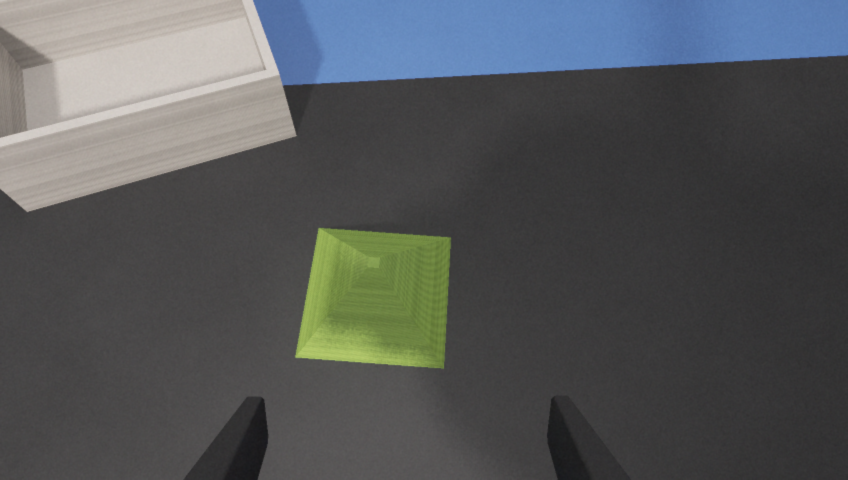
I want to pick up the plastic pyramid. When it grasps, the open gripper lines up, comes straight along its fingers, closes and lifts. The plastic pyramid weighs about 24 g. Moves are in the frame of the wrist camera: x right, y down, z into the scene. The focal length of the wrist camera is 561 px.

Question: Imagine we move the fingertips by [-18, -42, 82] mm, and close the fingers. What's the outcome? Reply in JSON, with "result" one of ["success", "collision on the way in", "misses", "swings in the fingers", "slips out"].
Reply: {"result": "slips out"}
